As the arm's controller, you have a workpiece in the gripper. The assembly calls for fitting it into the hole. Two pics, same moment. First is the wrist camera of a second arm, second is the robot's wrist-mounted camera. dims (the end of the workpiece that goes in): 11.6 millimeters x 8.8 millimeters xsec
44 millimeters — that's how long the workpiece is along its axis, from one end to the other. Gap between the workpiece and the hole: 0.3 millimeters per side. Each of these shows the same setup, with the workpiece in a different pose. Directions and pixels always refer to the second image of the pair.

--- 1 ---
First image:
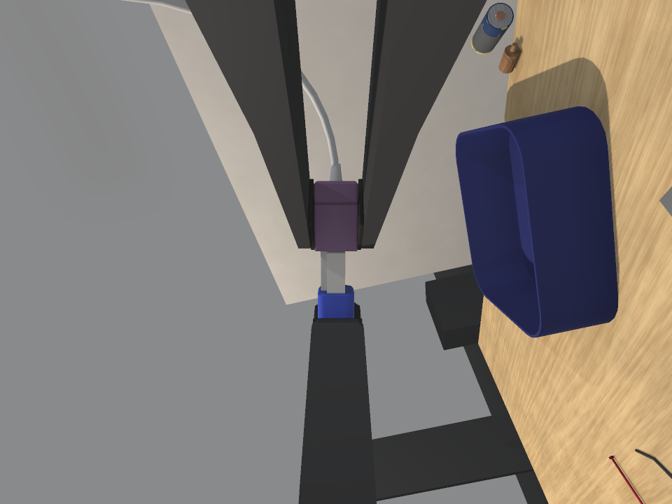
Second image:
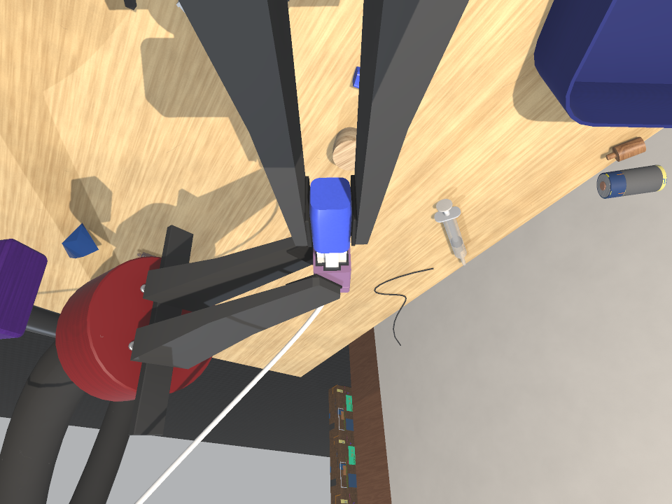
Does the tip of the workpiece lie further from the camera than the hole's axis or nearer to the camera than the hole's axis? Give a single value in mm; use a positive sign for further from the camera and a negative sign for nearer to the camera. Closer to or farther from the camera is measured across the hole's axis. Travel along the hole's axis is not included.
0.0
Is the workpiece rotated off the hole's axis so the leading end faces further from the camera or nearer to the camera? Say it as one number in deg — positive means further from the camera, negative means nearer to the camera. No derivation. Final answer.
0
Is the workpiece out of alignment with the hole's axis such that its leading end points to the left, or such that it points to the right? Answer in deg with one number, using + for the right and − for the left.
0
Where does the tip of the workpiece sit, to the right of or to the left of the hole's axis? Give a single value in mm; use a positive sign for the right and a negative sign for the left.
0.0
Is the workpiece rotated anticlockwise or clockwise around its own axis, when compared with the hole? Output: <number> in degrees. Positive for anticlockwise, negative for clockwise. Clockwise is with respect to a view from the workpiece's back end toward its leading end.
0
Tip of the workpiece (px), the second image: (331,255)
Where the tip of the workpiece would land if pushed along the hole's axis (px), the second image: (331,256)
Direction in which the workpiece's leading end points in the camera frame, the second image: [0.00, 0.45, 0.89]

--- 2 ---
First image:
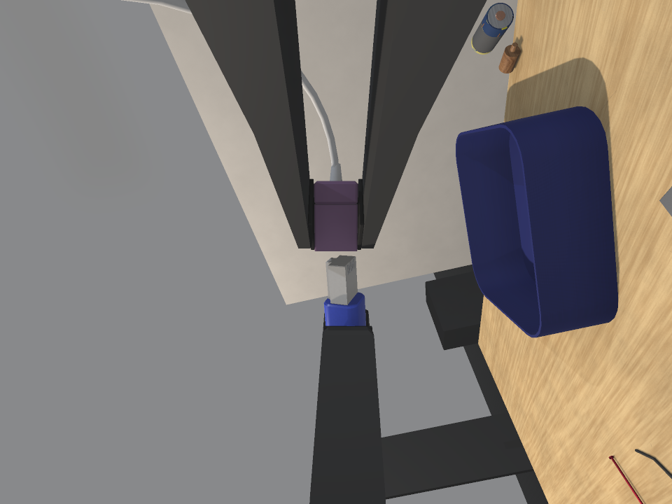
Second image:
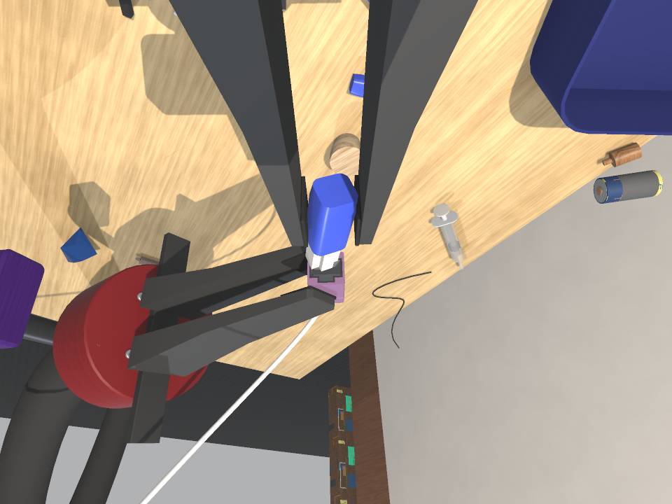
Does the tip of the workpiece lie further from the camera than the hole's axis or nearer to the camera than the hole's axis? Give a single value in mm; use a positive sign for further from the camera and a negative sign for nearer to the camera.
2.3
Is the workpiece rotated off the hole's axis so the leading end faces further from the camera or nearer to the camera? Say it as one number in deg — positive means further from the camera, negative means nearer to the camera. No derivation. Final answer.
-3
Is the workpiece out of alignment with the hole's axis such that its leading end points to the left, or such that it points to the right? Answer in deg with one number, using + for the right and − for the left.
-8
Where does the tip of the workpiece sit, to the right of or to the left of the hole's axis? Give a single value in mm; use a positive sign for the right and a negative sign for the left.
-1.5
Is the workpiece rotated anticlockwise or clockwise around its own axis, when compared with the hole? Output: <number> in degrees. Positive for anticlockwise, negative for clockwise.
22
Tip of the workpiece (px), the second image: (321,258)
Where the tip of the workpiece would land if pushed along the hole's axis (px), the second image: (321,263)
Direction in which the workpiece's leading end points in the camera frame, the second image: [-0.13, 0.50, 0.86]

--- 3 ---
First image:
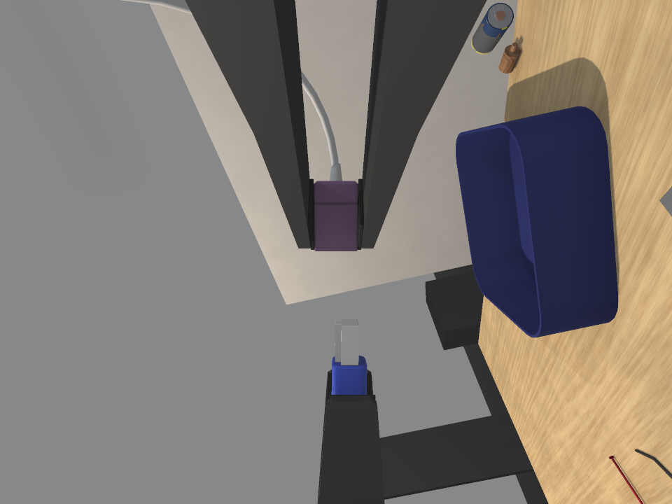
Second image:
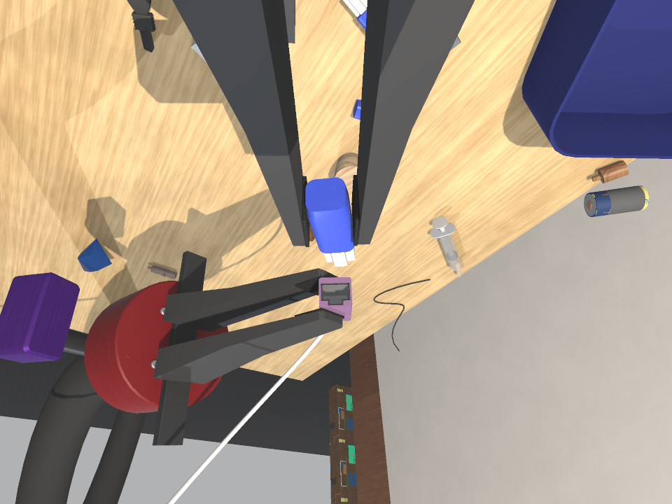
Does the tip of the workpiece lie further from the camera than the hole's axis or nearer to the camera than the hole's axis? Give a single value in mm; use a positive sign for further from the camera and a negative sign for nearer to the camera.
5.3
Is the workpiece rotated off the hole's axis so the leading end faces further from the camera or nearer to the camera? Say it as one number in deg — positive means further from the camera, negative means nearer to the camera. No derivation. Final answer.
1
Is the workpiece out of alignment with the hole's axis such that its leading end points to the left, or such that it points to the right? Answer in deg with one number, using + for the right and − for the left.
7
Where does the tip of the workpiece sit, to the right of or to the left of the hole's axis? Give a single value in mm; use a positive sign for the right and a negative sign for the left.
2.4
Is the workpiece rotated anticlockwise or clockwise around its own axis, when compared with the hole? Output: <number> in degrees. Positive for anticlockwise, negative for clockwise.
0
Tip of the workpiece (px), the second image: (341,254)
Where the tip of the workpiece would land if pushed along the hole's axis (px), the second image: (340,281)
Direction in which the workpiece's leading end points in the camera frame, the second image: [0.12, 0.43, 0.89]
